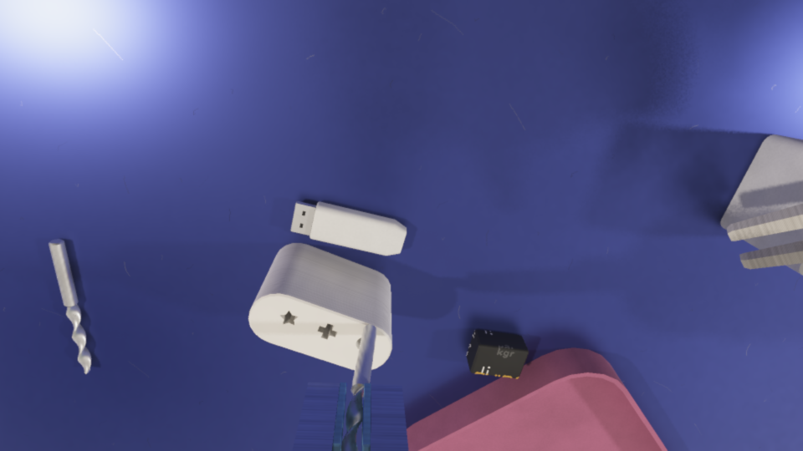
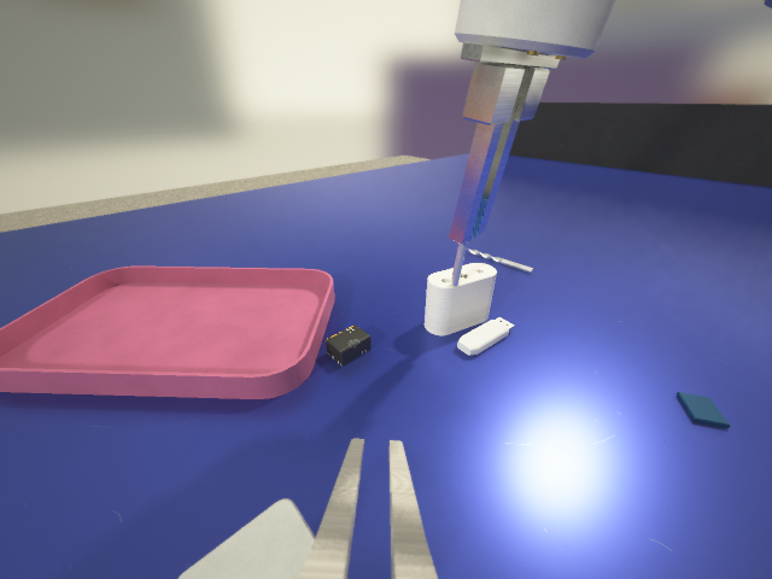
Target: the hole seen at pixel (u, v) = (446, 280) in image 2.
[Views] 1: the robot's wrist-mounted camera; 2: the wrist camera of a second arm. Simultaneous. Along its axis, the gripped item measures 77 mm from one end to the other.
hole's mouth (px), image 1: (364, 344)
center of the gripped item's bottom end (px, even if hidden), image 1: (370, 329)
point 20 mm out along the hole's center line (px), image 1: (362, 380)
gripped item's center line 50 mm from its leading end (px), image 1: (352, 429)
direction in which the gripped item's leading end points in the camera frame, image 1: [0.04, -0.35, 0.94]
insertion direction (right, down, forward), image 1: [-0.03, -0.42, 0.91]
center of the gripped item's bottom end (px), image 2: (454, 284)
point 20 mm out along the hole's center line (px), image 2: (449, 255)
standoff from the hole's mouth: 0.000 m
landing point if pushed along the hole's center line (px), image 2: (454, 285)
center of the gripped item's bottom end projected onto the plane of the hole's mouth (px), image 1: (370, 329)
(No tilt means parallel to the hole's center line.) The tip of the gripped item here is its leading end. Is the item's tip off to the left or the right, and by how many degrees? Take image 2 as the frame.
The left, 5°
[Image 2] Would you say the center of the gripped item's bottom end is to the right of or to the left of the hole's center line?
right
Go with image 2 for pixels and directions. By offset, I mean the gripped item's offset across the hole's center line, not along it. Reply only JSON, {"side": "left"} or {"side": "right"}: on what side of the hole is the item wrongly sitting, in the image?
{"side": "right"}
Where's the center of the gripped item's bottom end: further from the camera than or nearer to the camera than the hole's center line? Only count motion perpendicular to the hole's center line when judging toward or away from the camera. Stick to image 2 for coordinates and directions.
nearer
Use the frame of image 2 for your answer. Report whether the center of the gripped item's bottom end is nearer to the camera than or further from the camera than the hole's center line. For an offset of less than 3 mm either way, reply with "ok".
nearer
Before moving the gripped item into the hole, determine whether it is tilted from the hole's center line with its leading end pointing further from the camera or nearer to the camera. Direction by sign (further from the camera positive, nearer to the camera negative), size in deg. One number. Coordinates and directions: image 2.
-2
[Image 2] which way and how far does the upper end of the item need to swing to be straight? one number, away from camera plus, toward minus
-2°
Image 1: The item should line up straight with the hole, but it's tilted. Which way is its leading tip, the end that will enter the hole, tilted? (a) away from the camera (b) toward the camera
a
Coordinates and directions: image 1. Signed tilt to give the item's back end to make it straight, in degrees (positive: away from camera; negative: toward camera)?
+4°
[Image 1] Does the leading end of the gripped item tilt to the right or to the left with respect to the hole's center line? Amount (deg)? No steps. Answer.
right, 4°
